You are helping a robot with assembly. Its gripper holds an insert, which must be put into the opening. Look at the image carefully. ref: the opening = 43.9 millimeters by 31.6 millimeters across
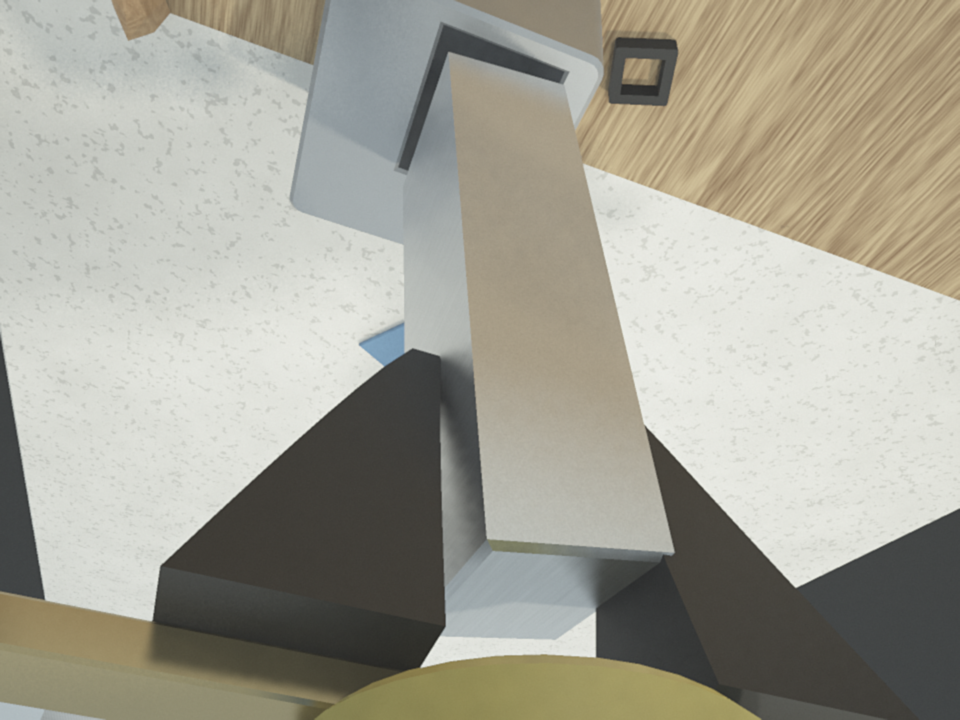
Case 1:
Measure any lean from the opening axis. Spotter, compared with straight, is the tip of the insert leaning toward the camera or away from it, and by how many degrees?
Toward the camera, 2°
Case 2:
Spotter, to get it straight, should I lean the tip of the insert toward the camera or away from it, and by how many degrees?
Away from the camera, 2°
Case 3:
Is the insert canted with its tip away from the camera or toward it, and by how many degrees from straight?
Tip toward the camera, 2°
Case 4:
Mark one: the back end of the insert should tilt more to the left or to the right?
left
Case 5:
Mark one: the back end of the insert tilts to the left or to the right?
right
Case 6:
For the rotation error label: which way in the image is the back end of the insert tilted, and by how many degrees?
Right, 9°
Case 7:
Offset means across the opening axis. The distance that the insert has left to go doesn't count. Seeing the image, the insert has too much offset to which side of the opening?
The right
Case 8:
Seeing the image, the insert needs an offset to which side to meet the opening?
The left
